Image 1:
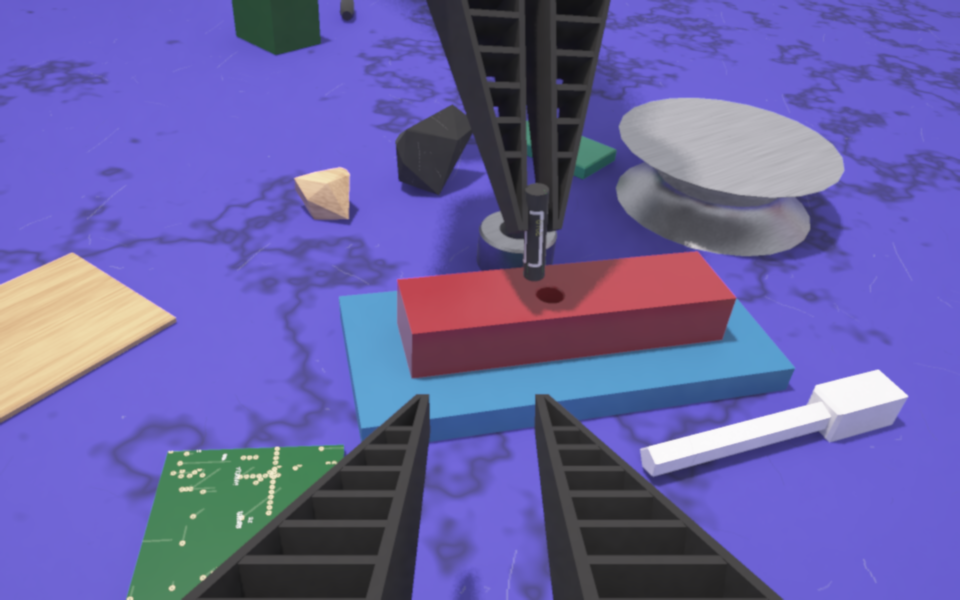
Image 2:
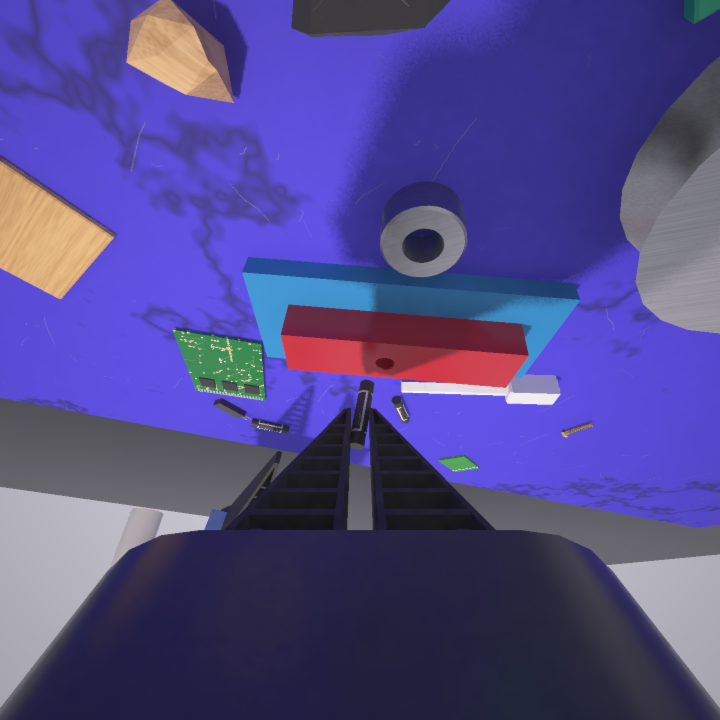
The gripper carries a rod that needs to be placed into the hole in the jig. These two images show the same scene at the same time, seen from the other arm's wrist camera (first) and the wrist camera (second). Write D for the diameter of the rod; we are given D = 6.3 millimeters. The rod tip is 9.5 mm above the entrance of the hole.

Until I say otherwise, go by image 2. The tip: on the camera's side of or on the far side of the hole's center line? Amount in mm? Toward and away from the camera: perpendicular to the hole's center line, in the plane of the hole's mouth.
2 mm to the far side
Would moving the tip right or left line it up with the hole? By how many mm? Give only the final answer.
7 mm right
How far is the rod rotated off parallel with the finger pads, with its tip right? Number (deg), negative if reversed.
10
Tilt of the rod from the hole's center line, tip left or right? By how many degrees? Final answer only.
5° right
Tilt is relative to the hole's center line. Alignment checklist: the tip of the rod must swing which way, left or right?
left
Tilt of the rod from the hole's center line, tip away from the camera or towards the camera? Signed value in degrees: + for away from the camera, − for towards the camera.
0
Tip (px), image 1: [533, 274]
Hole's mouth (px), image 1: [550, 294]
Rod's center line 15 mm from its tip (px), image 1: [535, 231]
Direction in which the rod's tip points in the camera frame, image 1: [0.01, 0.78, 0.63]
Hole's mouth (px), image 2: [384, 364]
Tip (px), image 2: [367, 383]
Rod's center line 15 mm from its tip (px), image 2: [361, 414]
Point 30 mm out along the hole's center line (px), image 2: [381, 426]
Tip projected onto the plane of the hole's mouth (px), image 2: [368, 365]
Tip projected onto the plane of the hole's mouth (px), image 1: [530, 300]
